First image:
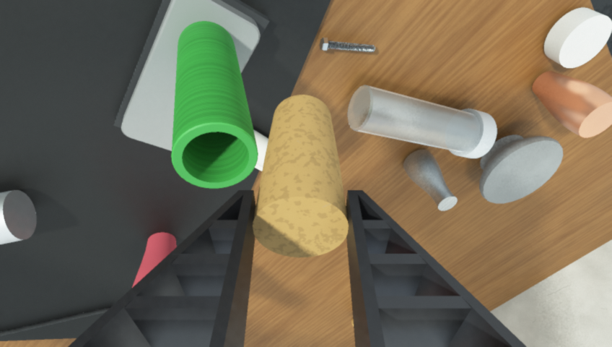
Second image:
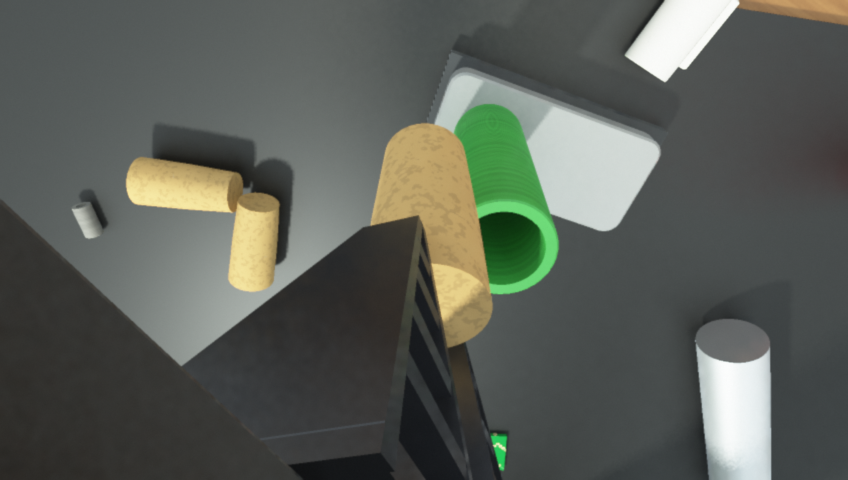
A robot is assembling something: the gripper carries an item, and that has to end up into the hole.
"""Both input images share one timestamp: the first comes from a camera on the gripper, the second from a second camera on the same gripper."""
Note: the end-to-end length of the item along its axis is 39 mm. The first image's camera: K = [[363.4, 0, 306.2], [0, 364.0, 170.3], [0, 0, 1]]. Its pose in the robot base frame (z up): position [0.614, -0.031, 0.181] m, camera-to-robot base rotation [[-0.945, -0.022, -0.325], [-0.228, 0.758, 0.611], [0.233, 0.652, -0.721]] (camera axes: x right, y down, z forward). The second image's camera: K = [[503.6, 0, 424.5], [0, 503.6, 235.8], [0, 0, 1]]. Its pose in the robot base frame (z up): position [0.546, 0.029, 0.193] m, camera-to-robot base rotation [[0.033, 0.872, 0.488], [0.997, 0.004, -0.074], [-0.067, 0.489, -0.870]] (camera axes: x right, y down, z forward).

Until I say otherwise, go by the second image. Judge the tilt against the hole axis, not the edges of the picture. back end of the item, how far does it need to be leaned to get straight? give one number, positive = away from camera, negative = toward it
-13°
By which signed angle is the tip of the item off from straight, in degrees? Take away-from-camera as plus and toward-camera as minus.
-13°
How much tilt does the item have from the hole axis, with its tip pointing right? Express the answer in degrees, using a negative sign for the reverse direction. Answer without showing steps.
-3
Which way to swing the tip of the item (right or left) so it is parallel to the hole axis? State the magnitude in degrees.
3° right
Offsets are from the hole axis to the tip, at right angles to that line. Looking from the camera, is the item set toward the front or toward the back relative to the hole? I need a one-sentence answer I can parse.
It is set toward the front.
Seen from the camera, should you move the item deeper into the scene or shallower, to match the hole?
Deeper
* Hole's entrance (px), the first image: (216, 158)
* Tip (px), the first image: (302, 120)
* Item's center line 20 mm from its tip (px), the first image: (301, 167)
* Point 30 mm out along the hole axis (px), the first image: (223, 238)
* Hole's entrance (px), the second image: (502, 249)
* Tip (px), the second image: (425, 159)
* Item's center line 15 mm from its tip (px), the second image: (425, 205)
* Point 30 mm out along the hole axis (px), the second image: (513, 338)
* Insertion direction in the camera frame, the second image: [0.07, -0.49, 0.87]
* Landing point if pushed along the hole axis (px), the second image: (425, 155)
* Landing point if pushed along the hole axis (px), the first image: (300, 116)
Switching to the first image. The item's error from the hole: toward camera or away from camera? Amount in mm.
Toward camera, 8.4 mm.
